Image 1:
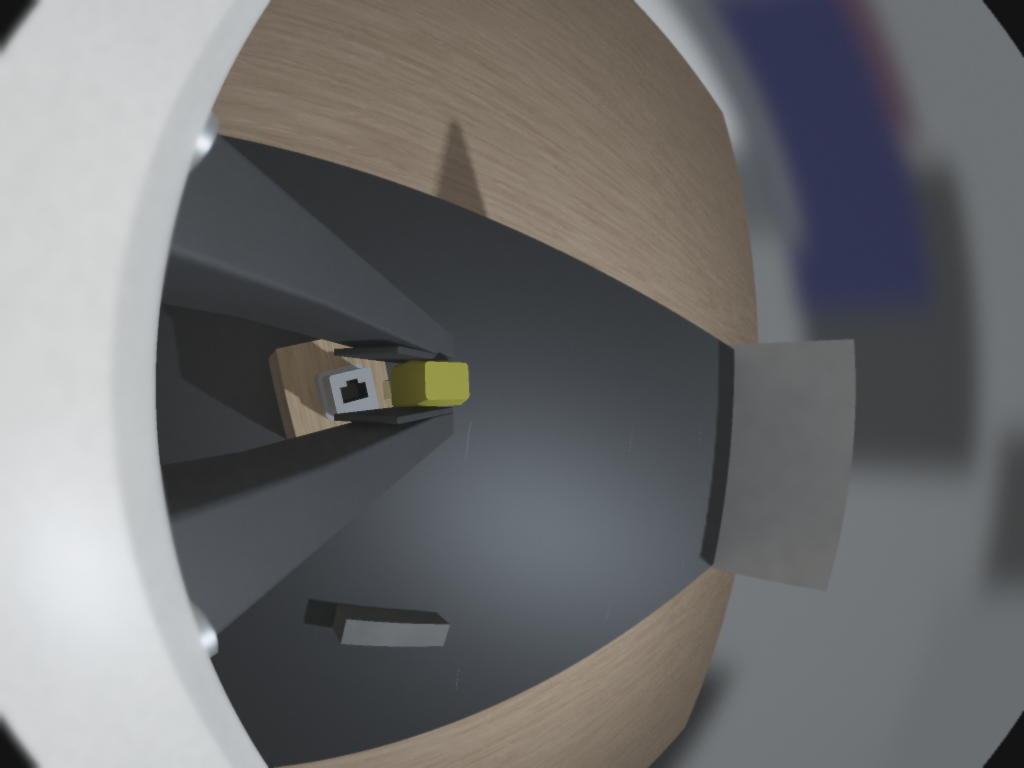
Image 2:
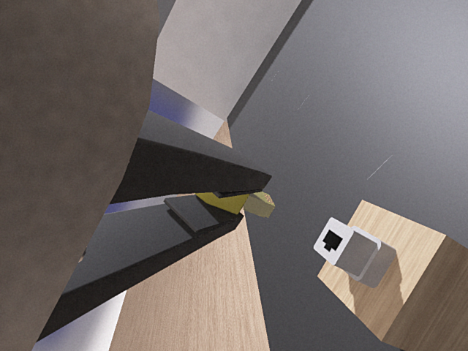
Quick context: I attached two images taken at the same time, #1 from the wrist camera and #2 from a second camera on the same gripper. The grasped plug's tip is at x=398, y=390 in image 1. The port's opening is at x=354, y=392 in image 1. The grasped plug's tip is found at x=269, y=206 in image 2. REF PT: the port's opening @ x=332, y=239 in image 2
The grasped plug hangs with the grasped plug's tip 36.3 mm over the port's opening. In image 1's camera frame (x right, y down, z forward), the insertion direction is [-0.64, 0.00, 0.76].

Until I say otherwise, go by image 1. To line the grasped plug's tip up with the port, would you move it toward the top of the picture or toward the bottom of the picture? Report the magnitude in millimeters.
down, 2 mm

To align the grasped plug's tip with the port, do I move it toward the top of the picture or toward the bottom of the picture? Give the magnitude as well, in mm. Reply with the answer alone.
down, 2 mm

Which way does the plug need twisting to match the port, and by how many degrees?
Counterclockwise, 13°

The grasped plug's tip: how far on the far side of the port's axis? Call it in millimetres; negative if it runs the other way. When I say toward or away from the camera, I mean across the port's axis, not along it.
6

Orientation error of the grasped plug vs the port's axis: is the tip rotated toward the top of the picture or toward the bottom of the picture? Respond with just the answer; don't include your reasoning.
down

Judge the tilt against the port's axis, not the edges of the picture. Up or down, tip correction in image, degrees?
Up 5°
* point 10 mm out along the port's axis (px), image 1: x=361, y=393
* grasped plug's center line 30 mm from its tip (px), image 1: x=437, y=382
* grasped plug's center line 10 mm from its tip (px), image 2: x=250, y=198
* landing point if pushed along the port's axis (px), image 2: x=325, y=235
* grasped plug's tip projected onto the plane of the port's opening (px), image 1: x=366, y=389
